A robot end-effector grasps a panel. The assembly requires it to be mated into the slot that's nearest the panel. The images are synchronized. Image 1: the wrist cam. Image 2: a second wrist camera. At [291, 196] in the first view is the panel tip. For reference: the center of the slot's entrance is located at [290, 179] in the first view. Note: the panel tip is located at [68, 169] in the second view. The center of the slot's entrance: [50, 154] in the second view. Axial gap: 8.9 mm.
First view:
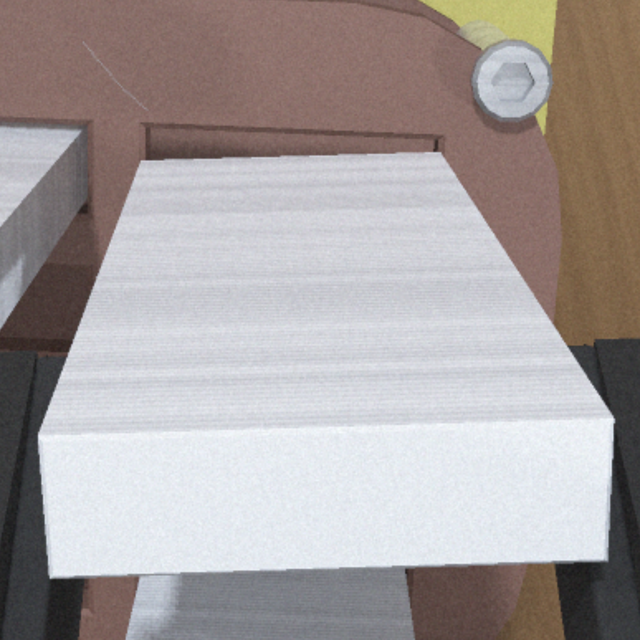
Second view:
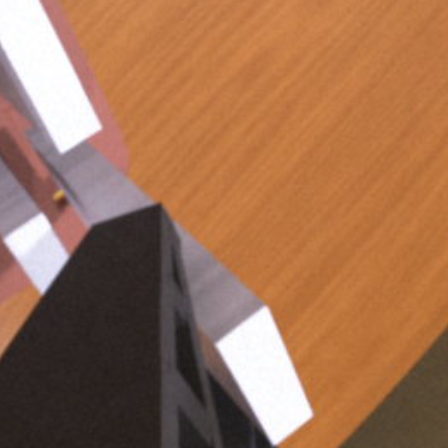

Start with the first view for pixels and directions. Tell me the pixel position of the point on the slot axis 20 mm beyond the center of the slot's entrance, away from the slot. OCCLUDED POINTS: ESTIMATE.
[287, 232]
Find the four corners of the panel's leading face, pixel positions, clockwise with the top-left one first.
[141, 160], [440, 151], [439, 231], [145, 240]
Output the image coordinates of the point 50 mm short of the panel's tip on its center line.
[316, 404]
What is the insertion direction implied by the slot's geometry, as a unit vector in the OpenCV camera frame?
[0.01, -0.33, 0.95]
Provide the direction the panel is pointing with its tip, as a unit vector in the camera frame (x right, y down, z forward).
[-0.02, -0.33, 0.94]
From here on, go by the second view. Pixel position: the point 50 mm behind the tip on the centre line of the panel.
[214, 324]
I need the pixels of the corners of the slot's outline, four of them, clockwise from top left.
[4, 114], [39, 92], [91, 190], [61, 210]
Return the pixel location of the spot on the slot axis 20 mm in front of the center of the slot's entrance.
[87, 192]
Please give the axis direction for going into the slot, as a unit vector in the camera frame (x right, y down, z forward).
[-0.47, -0.53, 0.71]
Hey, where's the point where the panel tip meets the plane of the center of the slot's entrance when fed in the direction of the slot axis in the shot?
[52, 153]
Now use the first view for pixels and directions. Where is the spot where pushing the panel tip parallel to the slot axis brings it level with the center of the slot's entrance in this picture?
[292, 175]
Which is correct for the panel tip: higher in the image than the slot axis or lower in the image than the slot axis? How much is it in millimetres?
higher, 0.4 mm
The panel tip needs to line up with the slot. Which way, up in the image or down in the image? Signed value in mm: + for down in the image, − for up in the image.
+0.4
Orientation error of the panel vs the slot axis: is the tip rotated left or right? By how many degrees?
left, 2 deg
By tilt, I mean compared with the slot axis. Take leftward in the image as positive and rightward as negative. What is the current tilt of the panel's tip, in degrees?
2°
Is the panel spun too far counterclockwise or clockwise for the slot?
Counterclockwise
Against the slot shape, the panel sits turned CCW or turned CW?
CCW
